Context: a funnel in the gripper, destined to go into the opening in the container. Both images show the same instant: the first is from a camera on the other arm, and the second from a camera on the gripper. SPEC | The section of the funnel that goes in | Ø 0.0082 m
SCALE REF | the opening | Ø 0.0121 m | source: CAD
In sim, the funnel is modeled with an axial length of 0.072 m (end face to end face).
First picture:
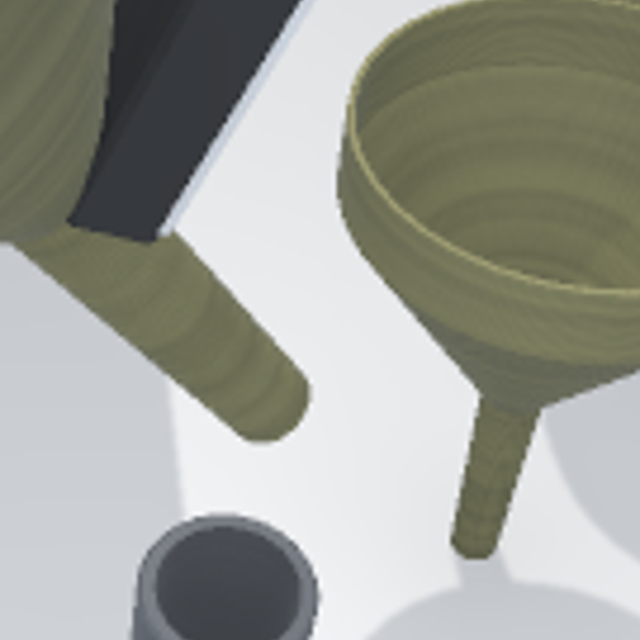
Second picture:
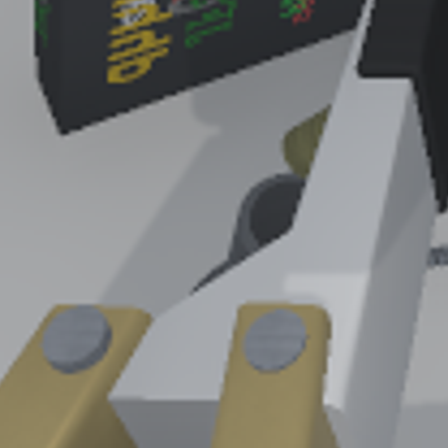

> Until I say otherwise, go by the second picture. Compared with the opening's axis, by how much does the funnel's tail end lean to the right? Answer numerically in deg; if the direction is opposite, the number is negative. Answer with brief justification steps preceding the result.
Tip at (302, 152)
10 mm back along its center line: (358, 121)
If it were straight, that would be at (315, 105)
The difference has a component of 46.2 px to the right
At about 8.22 px/mm, that's 46.2 / 8.22 = 5.6 mm
Its tail end leans asin(5.6 / 10) = 34° that way, so its tip points to the left
Answer: 34

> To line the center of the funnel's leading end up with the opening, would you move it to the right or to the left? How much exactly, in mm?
1.4 mm right

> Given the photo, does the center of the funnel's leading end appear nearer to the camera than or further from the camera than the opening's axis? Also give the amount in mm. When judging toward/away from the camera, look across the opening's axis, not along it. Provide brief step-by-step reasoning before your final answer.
The second picture: tip at (302, 152), opening at (294, 218)
The first picture: tip at (270, 403), opening at (228, 589)
Let g be the gap along the axis, d the offset away from the second picture's camera, and s the offset to the right in the second picture
s ≈ -1.4 mm
In the second picture it looks 7.7 mm out along the axis: 0.53 g + 0.85 d + 0.01 s = 7.7
In the first picture it looks 14.0 mm out along the axis: 0.51 g - 0.83 d - 0.22 s = 14.0
Solving: g = 20.7 mm, d = -3.8 mm
Answer: 3.8 mm nearer
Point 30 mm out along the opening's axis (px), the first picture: (271, 368)
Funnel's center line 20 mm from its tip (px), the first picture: (131, 268)
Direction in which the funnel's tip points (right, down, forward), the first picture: [0.49, 0.38, 0.78]
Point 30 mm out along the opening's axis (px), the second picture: (332, 87)
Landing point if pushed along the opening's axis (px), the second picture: (277, 240)
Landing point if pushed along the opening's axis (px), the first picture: (241, 550)

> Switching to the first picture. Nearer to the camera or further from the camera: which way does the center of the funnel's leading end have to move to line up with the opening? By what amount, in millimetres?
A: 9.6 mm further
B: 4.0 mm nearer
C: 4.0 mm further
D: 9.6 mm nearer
B

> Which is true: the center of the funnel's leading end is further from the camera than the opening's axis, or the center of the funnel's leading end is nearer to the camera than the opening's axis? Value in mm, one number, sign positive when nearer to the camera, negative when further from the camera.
-4.0
